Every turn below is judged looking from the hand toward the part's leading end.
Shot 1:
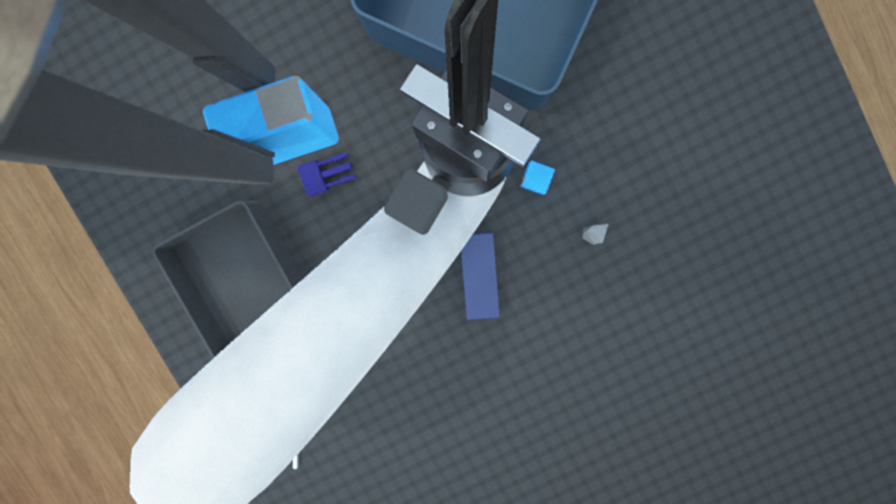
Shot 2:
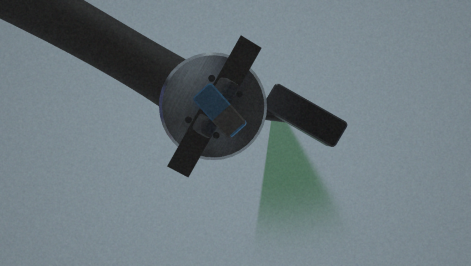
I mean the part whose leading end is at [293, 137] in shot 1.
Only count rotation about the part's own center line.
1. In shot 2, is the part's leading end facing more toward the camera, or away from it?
Toward
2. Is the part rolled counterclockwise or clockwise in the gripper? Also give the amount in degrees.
19° counterclockwise
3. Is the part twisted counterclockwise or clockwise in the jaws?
Counterclockwise
